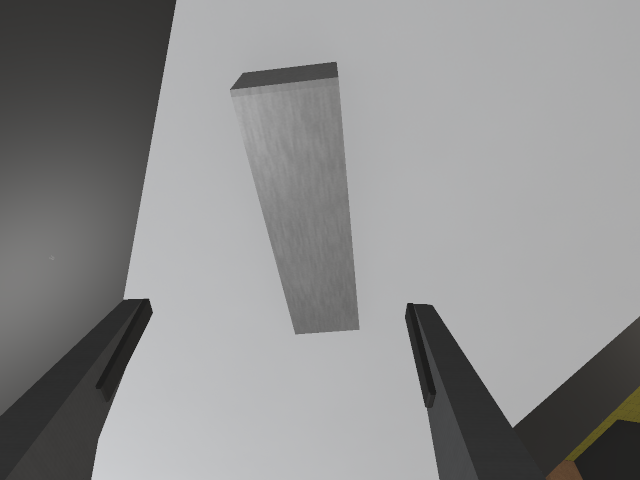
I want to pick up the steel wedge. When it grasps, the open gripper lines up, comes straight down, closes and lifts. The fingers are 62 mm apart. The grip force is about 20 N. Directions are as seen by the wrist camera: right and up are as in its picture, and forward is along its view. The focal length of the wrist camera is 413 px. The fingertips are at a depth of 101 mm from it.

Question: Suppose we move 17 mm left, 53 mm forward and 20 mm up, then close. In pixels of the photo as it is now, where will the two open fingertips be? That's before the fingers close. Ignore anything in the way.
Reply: [165, 228] and [331, 231]

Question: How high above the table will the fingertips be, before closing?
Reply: 9 mm

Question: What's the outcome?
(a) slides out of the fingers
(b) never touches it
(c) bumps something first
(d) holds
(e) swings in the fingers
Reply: c

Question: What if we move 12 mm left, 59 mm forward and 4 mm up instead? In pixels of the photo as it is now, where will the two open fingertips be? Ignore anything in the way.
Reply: [184, 271] and [344, 273]

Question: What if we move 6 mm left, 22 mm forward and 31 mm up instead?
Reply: [159, 190] and [368, 193]

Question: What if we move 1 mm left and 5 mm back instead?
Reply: [138, 308] and [406, 313]
